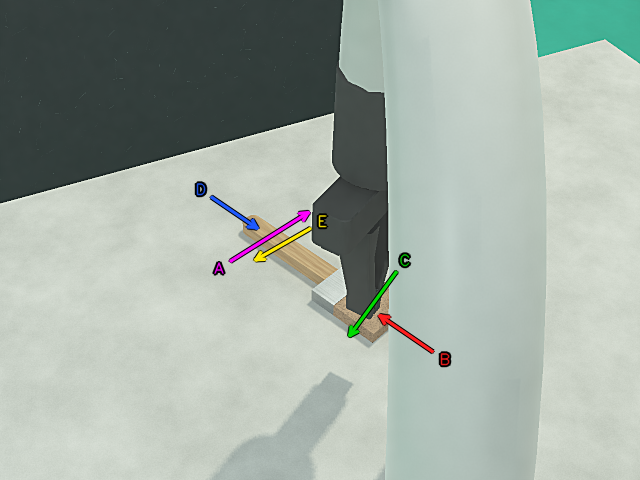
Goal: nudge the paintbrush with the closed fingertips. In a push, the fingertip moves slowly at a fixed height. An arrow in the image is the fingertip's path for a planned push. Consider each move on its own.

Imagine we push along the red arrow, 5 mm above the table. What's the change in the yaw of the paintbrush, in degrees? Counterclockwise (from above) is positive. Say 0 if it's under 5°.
0

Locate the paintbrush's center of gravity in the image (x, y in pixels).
(332, 280)

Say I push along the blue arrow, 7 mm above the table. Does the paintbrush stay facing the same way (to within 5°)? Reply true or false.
true
